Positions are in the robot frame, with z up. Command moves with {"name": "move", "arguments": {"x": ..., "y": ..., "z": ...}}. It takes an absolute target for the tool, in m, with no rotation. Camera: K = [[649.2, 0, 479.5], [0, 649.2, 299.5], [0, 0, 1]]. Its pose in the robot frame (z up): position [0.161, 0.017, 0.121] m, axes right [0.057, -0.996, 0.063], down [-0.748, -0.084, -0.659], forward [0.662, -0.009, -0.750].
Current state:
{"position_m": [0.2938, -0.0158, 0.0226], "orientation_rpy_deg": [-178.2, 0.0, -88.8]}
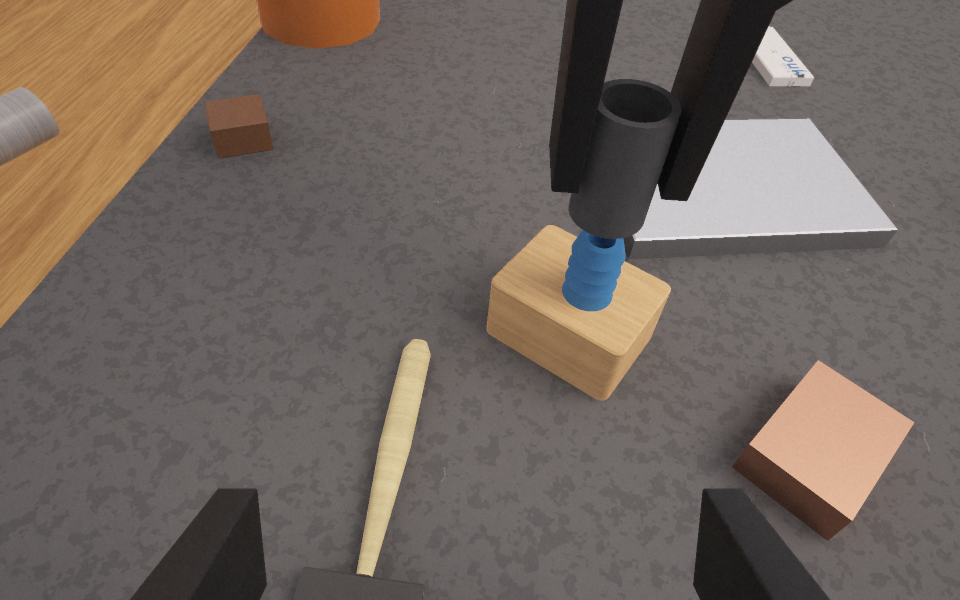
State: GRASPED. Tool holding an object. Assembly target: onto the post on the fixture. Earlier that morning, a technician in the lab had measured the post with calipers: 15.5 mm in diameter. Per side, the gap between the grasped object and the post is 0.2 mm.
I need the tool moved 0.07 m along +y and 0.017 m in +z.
{"name": "move", "arguments": {"x": 0.2938, "y": 0.0542, "z": 0.0396}}
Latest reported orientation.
[-178.2, 0.0, -88.8]
